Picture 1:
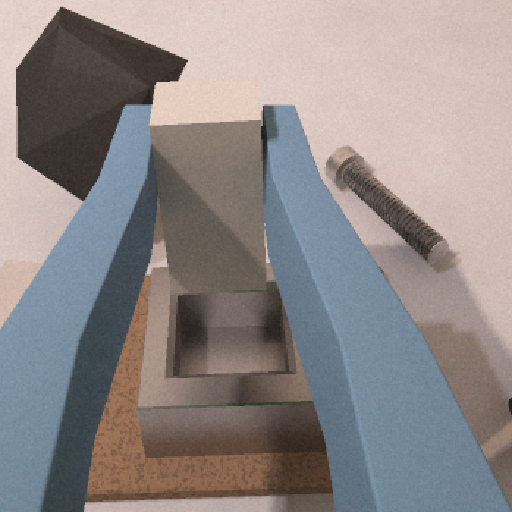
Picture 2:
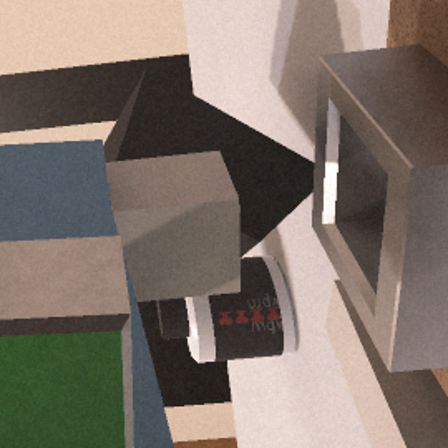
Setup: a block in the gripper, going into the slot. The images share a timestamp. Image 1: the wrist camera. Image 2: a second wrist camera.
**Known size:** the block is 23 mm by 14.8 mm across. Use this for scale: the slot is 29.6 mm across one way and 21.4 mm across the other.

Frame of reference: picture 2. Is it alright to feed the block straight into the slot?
Yes. It's lined up and straight, so guide it straight in.
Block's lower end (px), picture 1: (218, 264)
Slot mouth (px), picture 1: (229, 326)
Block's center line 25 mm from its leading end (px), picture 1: (212, 191)
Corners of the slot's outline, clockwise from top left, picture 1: (176, 291), (279, 286), (289, 366), (172, 371)
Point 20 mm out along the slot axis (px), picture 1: (225, 275)
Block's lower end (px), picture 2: (229, 220)
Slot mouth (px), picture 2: (350, 203)
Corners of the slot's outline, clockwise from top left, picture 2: (331, 109), (382, 177), (370, 303), (326, 223)
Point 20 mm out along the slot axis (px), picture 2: (247, 213)
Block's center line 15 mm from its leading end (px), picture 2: (154, 227)
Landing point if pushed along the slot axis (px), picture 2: (349, 208)
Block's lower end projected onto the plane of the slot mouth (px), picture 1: (223, 325)

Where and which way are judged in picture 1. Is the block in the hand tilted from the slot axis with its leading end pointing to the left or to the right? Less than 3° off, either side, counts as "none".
none
